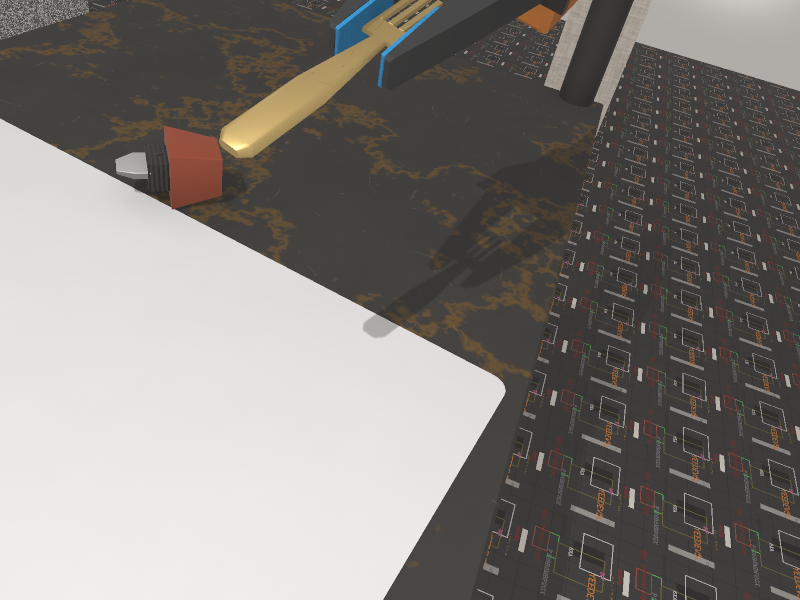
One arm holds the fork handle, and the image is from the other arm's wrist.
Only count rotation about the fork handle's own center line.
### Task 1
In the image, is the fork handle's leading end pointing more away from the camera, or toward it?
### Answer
Toward
